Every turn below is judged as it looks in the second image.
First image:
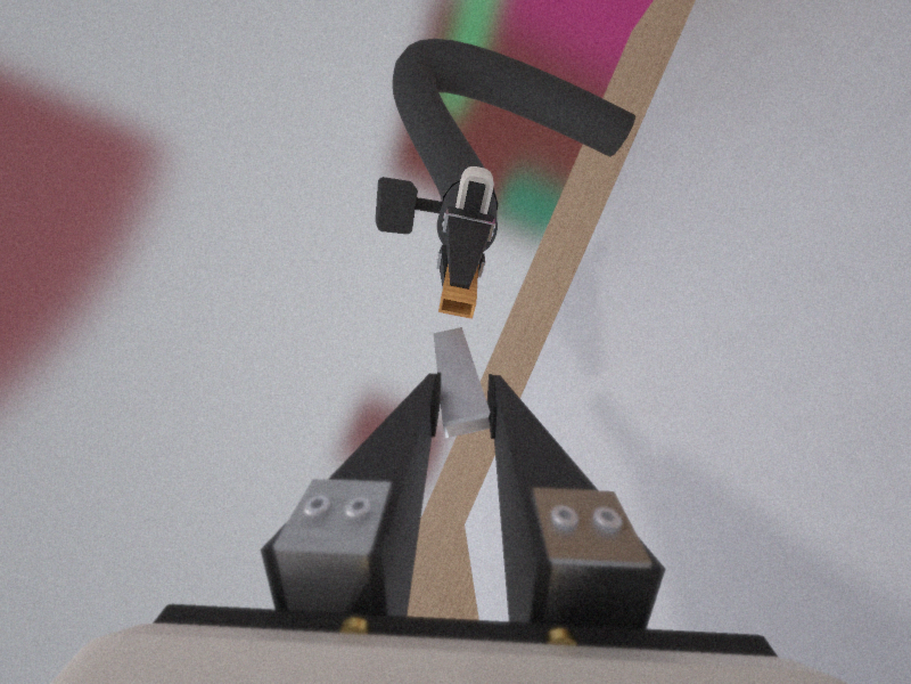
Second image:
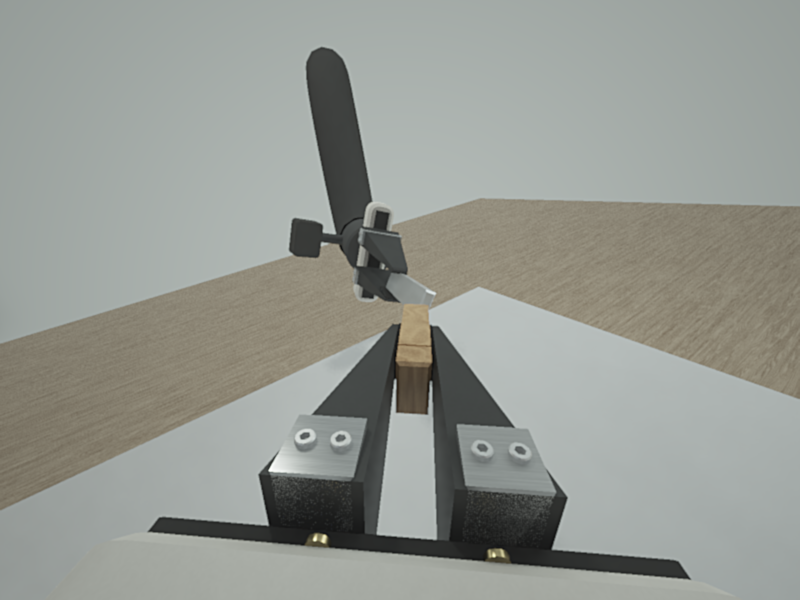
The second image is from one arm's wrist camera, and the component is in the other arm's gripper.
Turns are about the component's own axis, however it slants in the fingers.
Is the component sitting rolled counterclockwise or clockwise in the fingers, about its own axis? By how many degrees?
Clockwise, 12°
